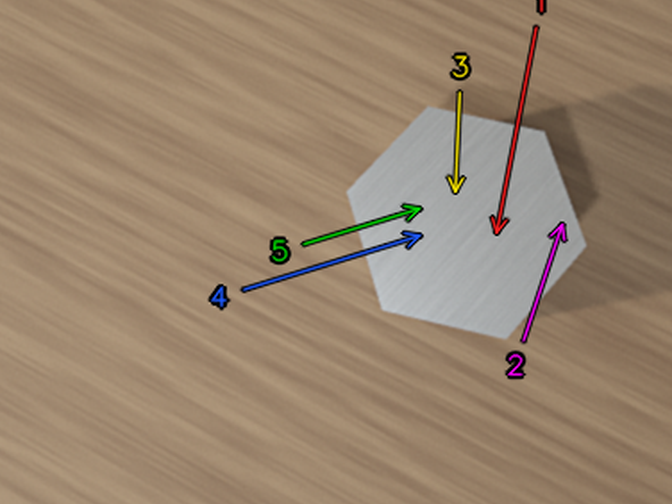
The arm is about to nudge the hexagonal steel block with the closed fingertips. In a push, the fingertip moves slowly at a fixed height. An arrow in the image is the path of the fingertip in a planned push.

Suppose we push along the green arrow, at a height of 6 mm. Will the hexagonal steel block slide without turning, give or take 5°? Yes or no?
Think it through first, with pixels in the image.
The push goes from [303, 244] to [419, 208].
In the image, it goes mostly right.
The center of mass is at [456, 225]. Projected to the push's height, it's at [451, 229].
The push's line passes above the center of mass.
Pushing right, above the center of mass, turns it clockwise.
Answer: No
